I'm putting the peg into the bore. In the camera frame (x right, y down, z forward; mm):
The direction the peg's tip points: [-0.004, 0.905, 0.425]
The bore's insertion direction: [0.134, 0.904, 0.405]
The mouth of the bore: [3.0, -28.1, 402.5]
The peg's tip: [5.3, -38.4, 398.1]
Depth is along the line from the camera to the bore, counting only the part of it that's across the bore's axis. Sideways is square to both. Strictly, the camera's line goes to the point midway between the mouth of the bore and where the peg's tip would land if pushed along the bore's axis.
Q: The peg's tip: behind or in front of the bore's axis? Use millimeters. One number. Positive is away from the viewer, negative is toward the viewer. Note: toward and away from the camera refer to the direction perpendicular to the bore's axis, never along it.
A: 0.0

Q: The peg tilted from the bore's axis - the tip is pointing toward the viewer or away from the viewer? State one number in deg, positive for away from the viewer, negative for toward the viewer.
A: 1

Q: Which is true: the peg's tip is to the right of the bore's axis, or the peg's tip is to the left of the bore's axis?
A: Right

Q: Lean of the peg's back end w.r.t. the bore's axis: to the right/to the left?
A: Right
